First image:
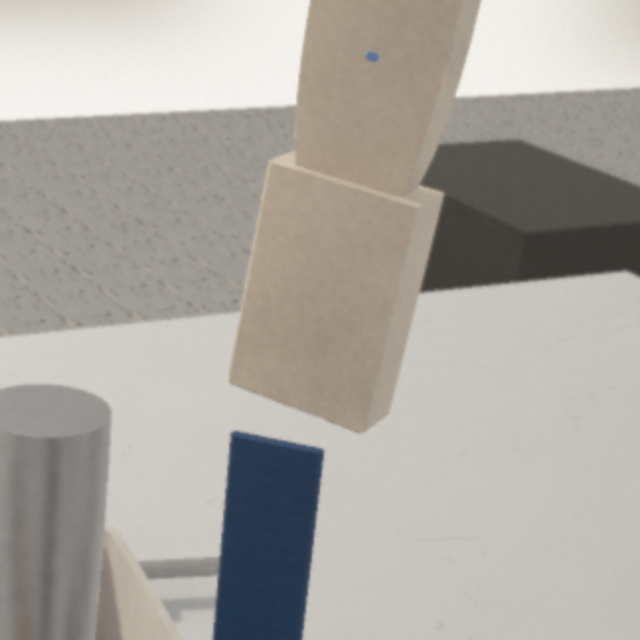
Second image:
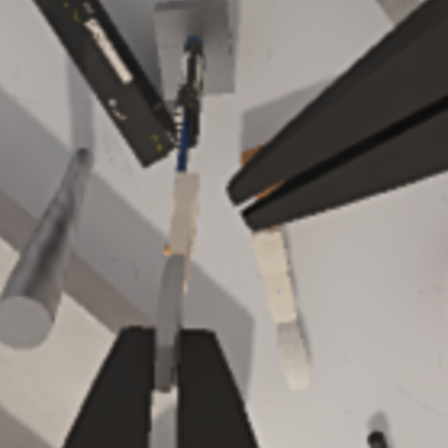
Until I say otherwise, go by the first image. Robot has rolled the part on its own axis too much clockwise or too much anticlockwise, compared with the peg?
clockwise
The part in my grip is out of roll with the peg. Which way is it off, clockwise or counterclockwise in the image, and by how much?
Clockwise, by 9.8°.
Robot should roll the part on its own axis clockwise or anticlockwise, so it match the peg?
anticlockwise
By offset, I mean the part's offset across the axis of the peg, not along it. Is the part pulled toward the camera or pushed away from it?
pulled
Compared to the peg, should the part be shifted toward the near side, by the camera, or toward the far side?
Toward the far side, 3.6 mm.
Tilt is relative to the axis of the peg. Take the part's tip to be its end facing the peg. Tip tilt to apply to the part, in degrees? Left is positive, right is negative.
-5.5°
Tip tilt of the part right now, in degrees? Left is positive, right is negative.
+5.5°
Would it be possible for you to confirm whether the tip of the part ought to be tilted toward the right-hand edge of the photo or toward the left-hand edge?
It ought to be tilted toward the right-hand edge.
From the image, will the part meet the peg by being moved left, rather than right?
Yes
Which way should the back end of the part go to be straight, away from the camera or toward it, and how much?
Away from the camera, 1.8 degrees.
